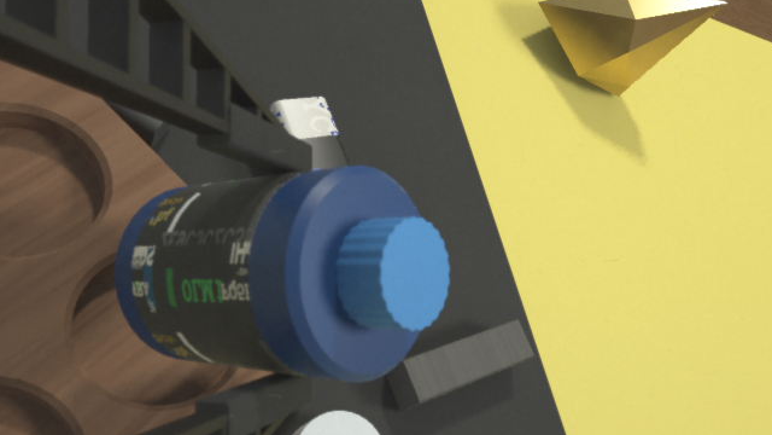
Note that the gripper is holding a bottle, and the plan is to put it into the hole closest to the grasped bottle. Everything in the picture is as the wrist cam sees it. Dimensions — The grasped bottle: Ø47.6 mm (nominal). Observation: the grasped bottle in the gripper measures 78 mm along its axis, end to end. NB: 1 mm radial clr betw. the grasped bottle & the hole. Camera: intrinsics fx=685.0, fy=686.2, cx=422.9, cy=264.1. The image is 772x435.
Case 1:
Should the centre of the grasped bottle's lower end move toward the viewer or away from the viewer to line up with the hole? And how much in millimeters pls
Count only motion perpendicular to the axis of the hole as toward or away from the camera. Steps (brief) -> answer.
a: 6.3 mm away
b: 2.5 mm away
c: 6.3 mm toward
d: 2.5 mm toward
Lower end at (192, 273), hole at (162, 323)
Gap along the axis ≈ 29.8 mm
Pushed straight in, it lands at (175, 308)
Its miss has a component of 19.6 px away from the viewer
Scale that way ≈ 3.11 px/mm
Offset = 19.6 / 3.11 = 6.3 mm
So: c

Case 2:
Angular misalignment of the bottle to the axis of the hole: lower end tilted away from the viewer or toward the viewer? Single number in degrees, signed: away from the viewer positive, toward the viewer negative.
8

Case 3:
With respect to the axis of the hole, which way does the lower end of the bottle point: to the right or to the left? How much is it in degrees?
Left, 31°

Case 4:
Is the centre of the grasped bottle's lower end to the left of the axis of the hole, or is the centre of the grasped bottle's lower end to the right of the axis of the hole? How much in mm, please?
Right, 1.6 mm
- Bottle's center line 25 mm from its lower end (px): (251, 273)
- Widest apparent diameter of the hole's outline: 171 px
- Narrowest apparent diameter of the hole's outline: 154 px
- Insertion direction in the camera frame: [-0.45, 0.37, 0.81]
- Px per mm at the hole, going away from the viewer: 3.2
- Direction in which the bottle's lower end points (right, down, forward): [-0.80, 0.01, 0.60]
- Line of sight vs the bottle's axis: 35°
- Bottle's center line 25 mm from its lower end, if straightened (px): (211, 236)
